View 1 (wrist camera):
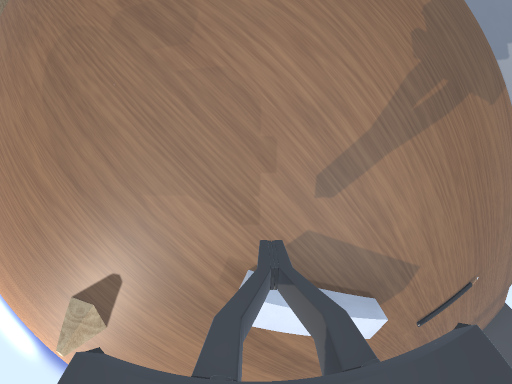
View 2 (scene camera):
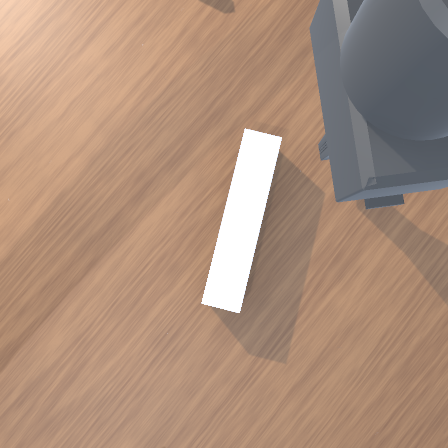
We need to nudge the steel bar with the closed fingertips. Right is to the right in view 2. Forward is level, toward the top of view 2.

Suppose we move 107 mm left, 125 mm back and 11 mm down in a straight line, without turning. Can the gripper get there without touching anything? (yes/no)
no
